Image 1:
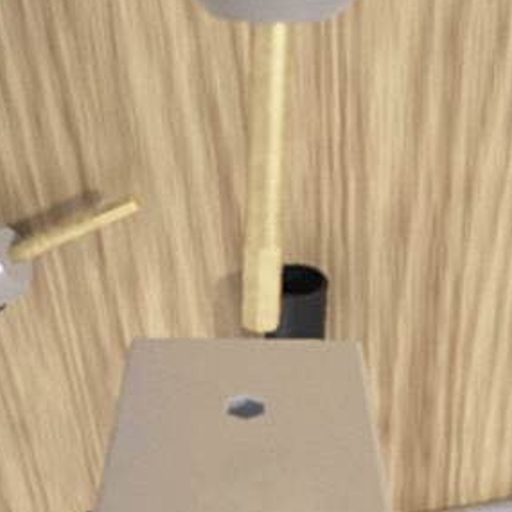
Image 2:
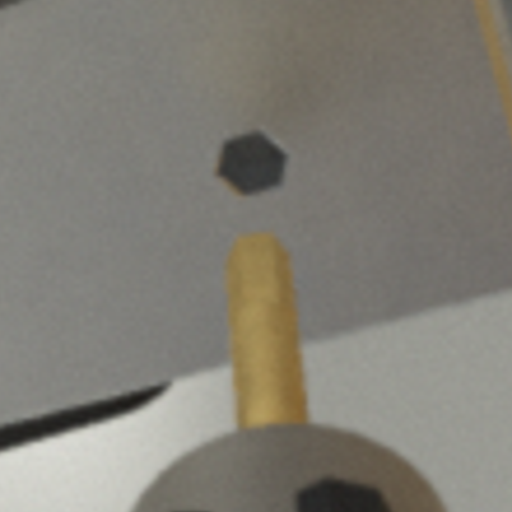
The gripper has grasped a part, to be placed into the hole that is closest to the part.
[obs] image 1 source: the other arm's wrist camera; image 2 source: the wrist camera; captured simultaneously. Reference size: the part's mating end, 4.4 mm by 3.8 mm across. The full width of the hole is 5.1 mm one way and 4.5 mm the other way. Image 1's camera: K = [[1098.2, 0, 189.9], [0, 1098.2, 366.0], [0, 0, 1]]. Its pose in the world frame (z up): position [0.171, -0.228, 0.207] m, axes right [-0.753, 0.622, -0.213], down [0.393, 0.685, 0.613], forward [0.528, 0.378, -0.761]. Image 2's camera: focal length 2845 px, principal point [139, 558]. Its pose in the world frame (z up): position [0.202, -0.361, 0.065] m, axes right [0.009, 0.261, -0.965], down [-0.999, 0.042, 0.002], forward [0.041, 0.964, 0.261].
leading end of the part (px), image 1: [260, 326]
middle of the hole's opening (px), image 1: [245, 407]
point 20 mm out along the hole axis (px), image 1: [248, 251]
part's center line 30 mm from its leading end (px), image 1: [270, 57]
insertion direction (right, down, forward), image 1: [0.01, 0.87, 0.48]
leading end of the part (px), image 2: [257, 257]
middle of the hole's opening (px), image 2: [252, 165]
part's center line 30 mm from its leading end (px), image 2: [279, 499]
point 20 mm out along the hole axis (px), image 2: [246, 305]
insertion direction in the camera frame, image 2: [0.05, -0.56, 0.83]
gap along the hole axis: 10.8 mm
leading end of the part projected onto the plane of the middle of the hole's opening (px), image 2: [259, 183]
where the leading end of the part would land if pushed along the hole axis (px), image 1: [258, 406]
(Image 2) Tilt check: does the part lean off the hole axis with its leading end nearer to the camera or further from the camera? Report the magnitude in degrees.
0°
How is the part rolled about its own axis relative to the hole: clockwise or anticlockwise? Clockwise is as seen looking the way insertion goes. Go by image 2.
clockwise
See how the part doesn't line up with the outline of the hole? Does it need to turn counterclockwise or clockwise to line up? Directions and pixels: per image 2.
counterclockwise
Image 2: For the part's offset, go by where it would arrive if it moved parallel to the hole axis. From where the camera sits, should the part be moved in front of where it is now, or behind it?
in front
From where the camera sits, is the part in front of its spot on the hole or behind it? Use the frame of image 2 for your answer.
behind
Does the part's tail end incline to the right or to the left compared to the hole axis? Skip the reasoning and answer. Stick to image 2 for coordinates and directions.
right
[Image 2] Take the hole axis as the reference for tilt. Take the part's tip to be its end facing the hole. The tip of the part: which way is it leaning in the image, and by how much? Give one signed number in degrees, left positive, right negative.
3°
